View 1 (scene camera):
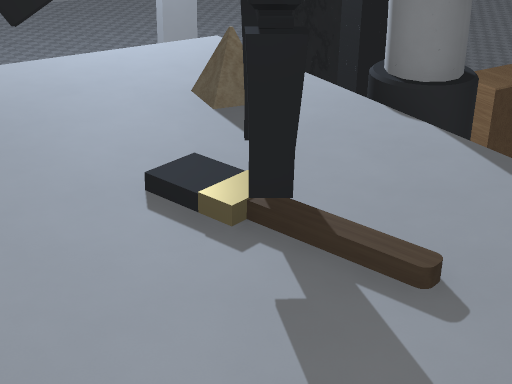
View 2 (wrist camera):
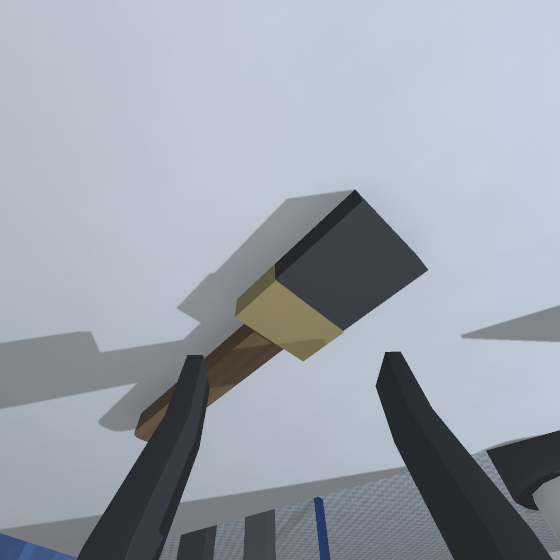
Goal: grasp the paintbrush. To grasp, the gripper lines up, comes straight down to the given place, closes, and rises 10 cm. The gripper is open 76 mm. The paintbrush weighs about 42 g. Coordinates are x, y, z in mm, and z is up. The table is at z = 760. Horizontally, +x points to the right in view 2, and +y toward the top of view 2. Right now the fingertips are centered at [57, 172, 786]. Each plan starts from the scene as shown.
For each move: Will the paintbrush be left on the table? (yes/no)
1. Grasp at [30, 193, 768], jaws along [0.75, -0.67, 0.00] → yes
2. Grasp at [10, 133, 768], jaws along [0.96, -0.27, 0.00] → no
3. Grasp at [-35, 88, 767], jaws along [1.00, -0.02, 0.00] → yes
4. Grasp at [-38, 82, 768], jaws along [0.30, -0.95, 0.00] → yes
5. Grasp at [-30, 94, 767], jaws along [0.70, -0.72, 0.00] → no
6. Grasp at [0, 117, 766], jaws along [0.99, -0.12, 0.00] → no
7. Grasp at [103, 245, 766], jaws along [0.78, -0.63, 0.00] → yes
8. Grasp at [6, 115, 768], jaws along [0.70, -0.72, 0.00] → no
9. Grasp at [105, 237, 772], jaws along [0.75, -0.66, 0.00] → yes
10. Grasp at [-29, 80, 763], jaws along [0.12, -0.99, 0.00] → yes
